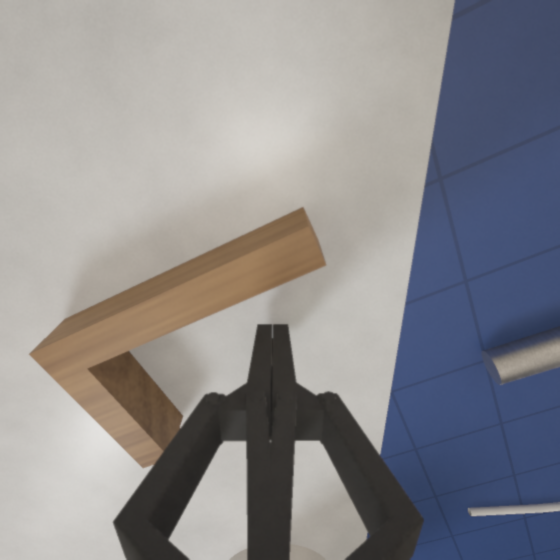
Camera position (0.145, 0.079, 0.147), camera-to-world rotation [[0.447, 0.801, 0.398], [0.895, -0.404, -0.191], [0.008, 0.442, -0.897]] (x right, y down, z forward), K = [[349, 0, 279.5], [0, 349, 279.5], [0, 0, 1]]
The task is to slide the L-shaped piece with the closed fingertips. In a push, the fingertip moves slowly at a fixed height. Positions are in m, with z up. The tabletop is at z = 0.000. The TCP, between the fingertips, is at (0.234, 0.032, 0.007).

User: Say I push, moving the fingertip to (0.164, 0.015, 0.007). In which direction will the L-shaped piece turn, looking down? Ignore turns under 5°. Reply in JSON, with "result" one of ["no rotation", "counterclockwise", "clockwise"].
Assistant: {"result": "counterclockwise"}

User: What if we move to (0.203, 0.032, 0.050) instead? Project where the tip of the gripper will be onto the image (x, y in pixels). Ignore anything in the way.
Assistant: (229, 343)
